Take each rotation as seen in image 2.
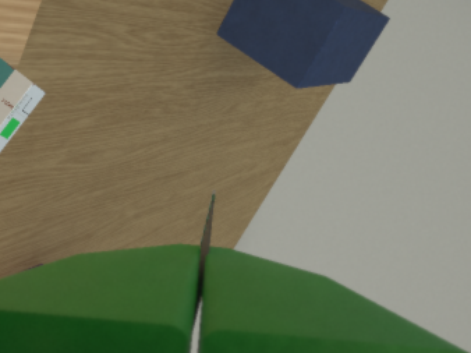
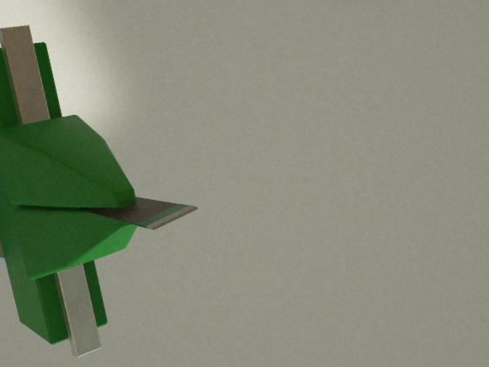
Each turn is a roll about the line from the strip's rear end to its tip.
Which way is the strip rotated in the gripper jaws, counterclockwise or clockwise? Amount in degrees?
8.2° counterclockwise

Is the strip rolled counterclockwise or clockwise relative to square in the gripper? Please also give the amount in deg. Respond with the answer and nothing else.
8.2° counterclockwise
